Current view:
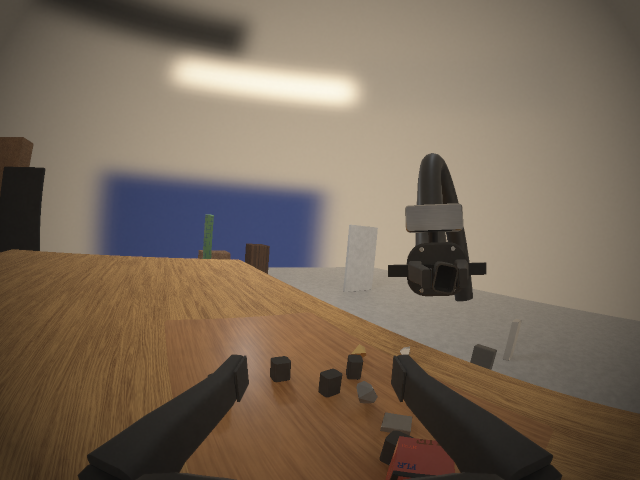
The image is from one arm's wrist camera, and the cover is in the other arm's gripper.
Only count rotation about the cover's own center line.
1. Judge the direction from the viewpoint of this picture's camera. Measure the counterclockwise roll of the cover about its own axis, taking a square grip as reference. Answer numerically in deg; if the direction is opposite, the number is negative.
-12

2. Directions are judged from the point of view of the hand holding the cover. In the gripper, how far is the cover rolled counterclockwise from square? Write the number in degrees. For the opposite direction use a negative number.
12

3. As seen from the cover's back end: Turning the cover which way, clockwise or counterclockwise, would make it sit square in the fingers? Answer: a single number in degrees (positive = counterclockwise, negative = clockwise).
-12

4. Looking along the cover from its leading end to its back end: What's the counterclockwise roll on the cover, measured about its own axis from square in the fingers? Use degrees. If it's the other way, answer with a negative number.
-12

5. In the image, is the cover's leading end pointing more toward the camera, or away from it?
Toward
